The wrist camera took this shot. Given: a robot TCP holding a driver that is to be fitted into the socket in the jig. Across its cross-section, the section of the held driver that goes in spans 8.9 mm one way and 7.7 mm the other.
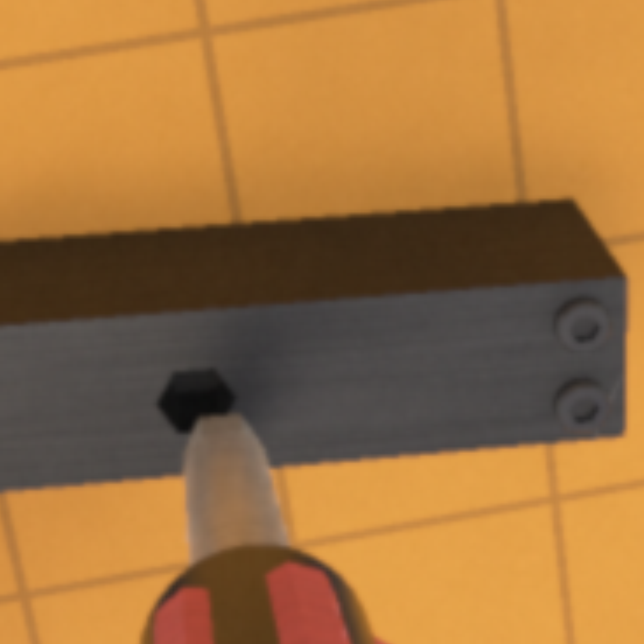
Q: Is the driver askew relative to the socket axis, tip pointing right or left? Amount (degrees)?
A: 1 deg left

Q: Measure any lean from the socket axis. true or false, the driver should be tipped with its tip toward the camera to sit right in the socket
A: true

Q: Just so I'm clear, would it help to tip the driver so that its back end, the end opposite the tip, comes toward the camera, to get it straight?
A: No

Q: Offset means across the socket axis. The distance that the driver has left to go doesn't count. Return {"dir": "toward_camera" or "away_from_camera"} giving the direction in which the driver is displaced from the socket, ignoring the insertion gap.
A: {"dir": "away_from_camera"}

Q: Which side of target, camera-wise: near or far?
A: Far.
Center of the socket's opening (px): (196, 401)
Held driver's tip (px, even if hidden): (222, 449)
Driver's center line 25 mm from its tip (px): (233, 513)
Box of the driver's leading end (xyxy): [190, 418, 255, 480]
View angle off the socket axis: 27 deg
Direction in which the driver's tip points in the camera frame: [-0.12, -0.04, 0.99]
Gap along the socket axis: 5.4 mm
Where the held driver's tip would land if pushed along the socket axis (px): (221, 426)
